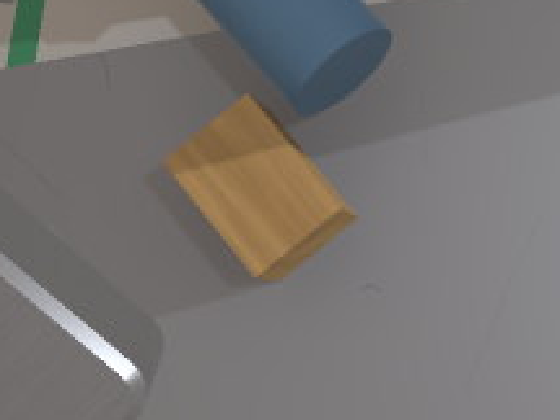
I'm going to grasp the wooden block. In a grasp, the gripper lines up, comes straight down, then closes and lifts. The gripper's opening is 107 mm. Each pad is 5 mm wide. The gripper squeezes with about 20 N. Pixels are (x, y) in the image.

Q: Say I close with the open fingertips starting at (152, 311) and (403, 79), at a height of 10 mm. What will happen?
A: It's held firmly, and lifts cleanly.
